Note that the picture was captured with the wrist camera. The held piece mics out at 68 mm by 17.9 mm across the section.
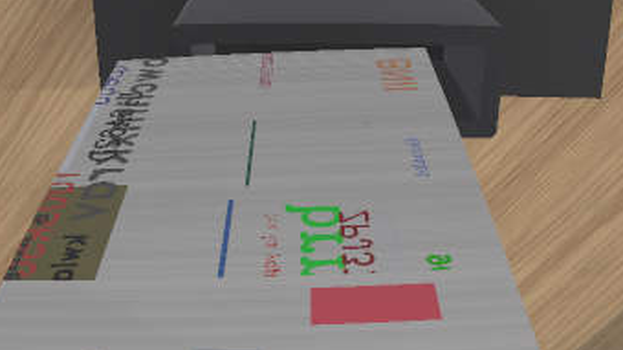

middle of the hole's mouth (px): (339, 82)
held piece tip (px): (272, 89)
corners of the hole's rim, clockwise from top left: (190, 44), (485, 45), (479, 120), (194, 120)
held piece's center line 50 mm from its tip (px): (263, 210)
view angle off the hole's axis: 19°
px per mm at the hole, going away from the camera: 4.0
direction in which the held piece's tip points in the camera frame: [0.00, -0.51, 0.86]
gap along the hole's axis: 9.2 mm
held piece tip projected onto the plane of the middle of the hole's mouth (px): (273, 77)

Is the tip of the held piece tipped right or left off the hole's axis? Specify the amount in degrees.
0°

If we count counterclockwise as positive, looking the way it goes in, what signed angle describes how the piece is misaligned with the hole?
2°

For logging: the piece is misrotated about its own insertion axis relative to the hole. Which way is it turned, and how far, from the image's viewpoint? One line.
counterclockwise 2 degrees

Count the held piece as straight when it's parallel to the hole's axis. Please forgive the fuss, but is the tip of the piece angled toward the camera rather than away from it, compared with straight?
Yes

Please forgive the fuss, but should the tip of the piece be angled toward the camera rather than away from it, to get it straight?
No

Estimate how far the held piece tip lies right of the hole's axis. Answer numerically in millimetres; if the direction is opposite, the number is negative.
-15.3

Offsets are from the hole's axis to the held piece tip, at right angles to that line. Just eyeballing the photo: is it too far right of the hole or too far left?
It's too far left.

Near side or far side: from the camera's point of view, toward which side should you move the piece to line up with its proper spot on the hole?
Far side

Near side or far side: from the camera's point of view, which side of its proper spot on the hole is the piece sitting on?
Near side
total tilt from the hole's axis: 5°
